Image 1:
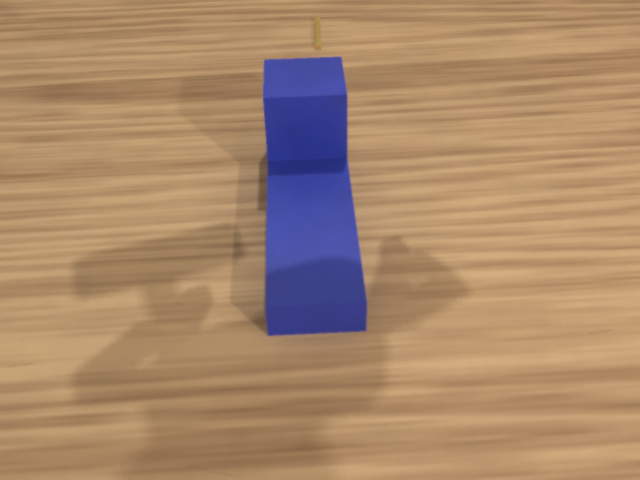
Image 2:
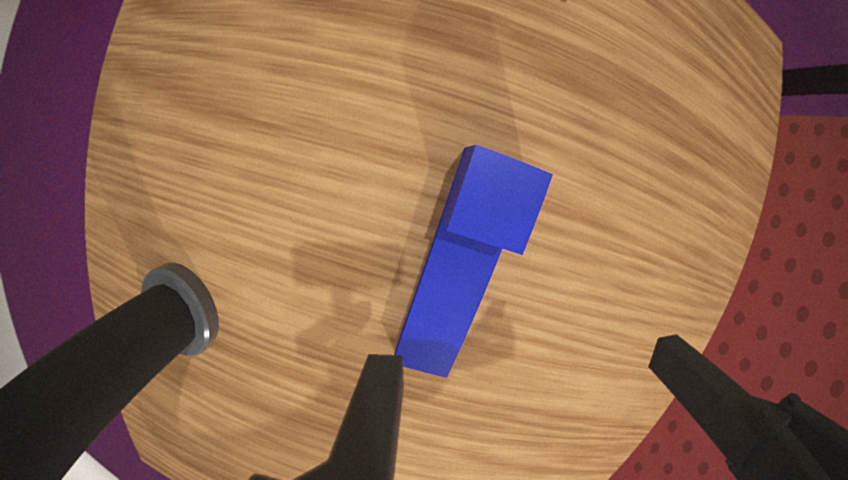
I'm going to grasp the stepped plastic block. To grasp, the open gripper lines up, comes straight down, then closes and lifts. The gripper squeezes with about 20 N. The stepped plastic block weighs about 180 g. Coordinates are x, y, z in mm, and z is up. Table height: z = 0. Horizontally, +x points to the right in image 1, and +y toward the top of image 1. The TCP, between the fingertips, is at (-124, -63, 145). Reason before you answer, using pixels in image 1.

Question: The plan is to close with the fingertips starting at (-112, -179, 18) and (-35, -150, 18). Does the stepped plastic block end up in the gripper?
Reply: Open fingertips: (353, 319) and (523, 272)
Their height above the table: 18 mm
Way in: clear.
Between the pads: nothing. They close 114 mm to the side of it.
Answer: No.
